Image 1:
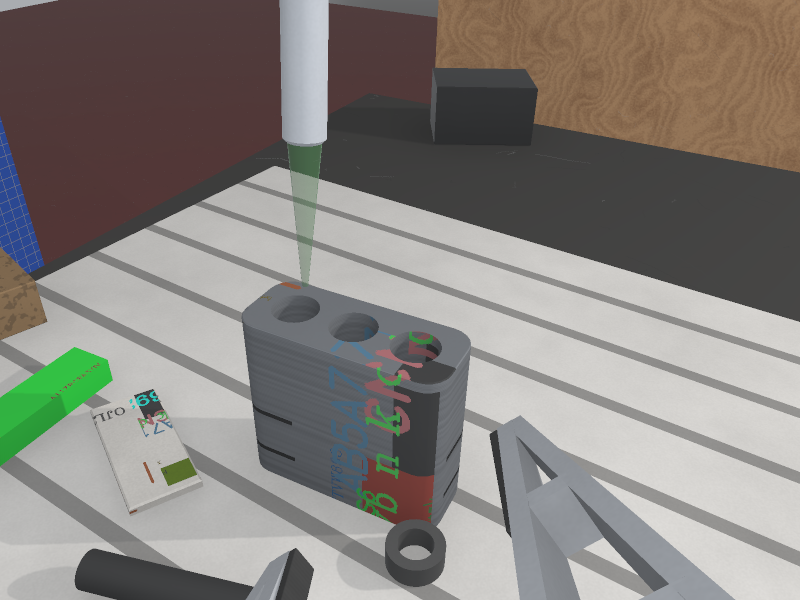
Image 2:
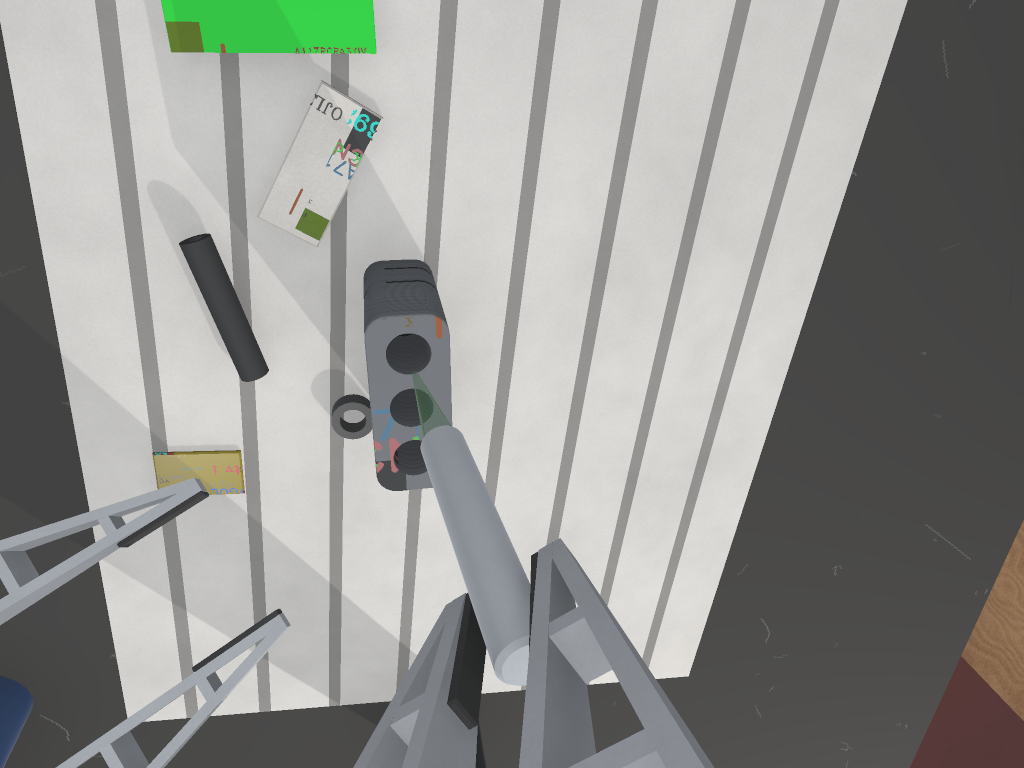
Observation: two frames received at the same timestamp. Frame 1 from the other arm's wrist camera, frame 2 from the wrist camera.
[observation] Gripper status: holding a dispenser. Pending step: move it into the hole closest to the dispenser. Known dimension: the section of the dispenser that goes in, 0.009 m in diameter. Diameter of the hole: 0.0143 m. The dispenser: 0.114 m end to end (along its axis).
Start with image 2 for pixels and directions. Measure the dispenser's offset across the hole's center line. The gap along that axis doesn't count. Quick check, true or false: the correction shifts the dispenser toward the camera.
True
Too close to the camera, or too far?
Too far.
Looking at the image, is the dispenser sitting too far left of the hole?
No
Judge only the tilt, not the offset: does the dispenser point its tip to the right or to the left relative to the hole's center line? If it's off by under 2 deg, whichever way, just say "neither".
Left
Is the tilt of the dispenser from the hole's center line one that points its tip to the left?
Yes
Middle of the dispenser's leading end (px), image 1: x=305, y=285
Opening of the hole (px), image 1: x=295, y=308
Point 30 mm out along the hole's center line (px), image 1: x=288, y=216
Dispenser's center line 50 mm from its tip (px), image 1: x=304, y=109
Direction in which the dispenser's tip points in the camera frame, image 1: [-0.06, 0.88, 0.47]
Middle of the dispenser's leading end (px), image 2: x=414, y=373
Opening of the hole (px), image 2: x=408, y=354
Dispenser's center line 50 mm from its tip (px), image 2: x=448, y=460
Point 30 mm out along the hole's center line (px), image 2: x=415, y=398
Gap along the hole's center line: 8.2 mm
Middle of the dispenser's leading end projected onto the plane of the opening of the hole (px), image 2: x=413, y=362
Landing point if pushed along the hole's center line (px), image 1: x=306, y=309
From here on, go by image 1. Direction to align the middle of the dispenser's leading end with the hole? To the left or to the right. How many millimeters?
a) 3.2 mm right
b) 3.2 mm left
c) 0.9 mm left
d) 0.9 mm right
b
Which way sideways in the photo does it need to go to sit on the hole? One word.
left
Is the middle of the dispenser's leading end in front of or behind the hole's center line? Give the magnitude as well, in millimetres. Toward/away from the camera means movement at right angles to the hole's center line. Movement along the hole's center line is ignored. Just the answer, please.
In front, 0.7 mm
